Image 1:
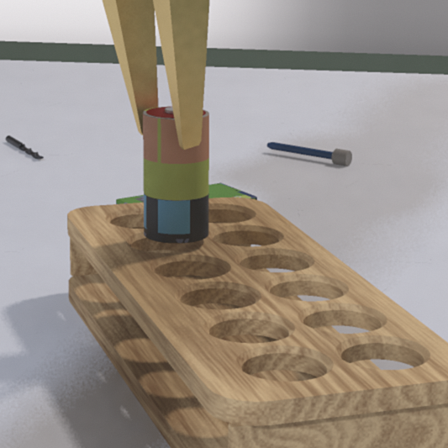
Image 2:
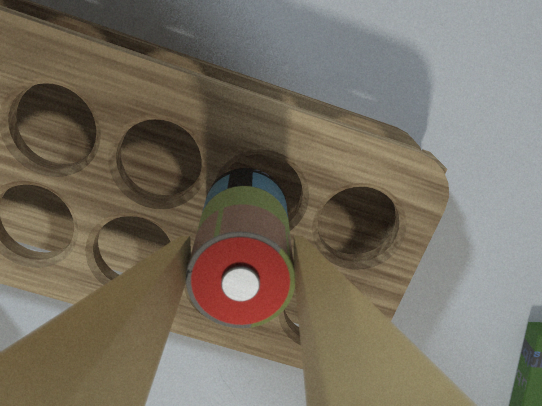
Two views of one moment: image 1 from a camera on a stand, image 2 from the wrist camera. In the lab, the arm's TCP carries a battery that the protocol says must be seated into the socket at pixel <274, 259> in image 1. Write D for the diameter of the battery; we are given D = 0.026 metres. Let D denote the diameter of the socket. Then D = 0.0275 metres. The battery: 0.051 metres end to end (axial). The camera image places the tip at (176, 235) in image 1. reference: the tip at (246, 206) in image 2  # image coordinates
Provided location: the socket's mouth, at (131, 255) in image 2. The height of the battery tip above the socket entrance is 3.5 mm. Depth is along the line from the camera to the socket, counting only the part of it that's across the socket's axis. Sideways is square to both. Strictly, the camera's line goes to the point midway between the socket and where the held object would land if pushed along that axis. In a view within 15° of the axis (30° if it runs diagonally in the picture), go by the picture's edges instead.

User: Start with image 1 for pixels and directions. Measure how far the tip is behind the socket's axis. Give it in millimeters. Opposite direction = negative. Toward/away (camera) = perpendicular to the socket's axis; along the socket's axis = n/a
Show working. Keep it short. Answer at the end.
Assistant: Image 1: tip at (176, 235), socket at (274, 259)
Image 2: tip at (246, 206), socket at (131, 255)
Let g be the gap along the axis, d the offset away from image 1's camera, and s the offset to the right in image 1
s ≈ -39.2 mm
In image 1 it looks 8.7 mm out along the axis: 0.95 g + 0.3 d + 0.01 s = 8.7
In image 2 it looks 24.5 mm across the axis (right is positive): 0.99 d - 0.14 s = 24.5
Solving: g = 3.5 mm, d = 19.2 mm
=> 19.2
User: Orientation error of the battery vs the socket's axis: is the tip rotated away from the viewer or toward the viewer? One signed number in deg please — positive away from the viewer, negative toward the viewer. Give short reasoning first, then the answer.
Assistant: If it were straight, the battery would be seen about 73° from end-on
It's seen about 74° from end-on
Its back end leans 74 - 73 = 1° away from the viewer, so its tip points toward the viewer
=> -1
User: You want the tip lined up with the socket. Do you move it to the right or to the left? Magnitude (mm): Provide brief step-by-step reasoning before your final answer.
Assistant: Tip at (176, 235), socket at (274, 259)
Gap along the axis ≈ 3.5 mm
Pushed straight in, it lands at (176, 243)
Its miss has a component of 98.8 px to the left
Scale that way ≈ 2.52 px/mm
Offset = 98.8 / 2.52 = 39.2 mm
=> right, 39.2 mm
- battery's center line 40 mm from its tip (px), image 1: (176, 137)
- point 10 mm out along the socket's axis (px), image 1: (275, 235)
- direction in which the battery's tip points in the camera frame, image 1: [-0.03, 0.95, 0.32]
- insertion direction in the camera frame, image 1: [-0.04, 0.94, 0.33]
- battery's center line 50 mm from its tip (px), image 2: (240, 282)
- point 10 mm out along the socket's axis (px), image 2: (124, 269)
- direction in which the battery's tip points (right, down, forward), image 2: [-0.02, -0.36, 0.93]
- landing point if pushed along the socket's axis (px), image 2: (246, 202)
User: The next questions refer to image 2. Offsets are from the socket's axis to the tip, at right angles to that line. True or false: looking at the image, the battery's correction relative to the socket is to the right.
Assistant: False
